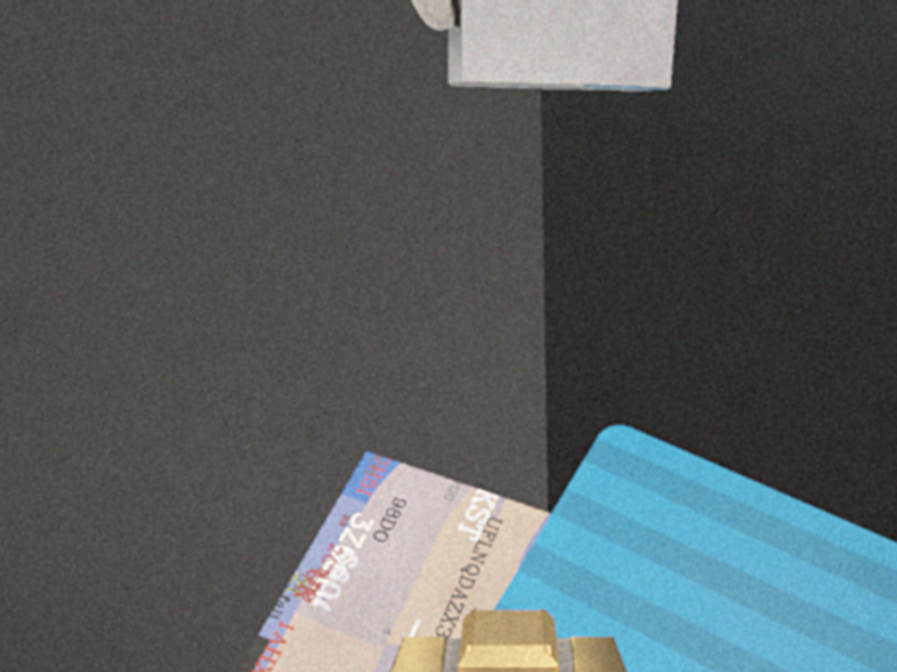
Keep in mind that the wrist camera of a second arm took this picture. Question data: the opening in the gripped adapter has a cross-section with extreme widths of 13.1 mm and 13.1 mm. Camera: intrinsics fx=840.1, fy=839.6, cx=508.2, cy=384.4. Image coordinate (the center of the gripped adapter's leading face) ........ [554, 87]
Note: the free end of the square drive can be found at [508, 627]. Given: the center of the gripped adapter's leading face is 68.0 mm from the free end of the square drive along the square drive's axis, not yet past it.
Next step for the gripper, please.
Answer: Tilt the gripped adapter's back end 5° farther from the camera, pivoting on its leading end. Twist it 10° clockwise, as seen from its back end. Shift the gripped adapter 5.3 mm left and 5.9 mm closer to the camera. Then push it straight on.
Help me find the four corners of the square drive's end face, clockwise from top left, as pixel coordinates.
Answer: [470, 607], [546, 607], [550, 648], [466, 648]
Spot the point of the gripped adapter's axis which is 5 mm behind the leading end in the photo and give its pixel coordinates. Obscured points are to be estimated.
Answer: [556, 42]
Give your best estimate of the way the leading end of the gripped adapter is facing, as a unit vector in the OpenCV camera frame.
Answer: [-0.02, 0.95, 0.32]
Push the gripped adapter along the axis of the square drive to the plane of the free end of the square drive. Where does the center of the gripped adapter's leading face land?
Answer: [547, 605]
